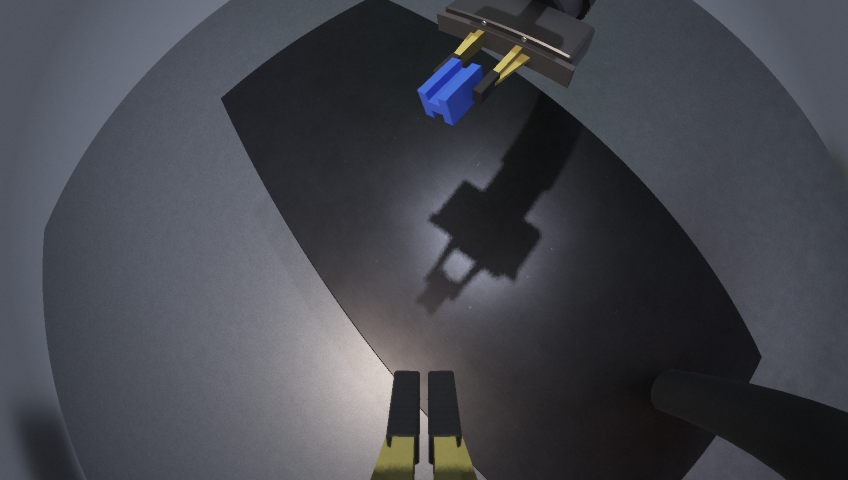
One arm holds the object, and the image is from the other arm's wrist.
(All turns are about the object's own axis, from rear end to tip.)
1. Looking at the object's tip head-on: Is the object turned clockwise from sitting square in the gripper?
No
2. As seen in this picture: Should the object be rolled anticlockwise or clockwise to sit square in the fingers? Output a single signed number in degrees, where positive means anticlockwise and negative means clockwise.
-10
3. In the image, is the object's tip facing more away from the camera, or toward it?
Toward
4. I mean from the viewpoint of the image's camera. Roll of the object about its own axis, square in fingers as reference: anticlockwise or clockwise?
Anticlockwise
